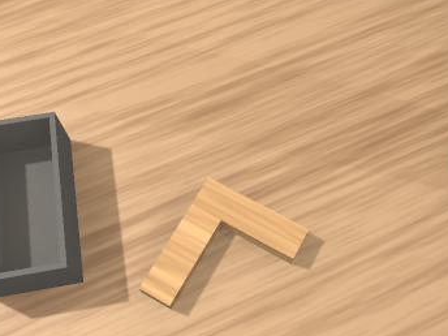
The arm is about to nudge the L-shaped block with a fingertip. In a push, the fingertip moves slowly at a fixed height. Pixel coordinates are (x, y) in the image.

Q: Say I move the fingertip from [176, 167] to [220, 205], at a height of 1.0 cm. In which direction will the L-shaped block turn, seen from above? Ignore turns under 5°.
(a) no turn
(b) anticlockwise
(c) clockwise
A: c
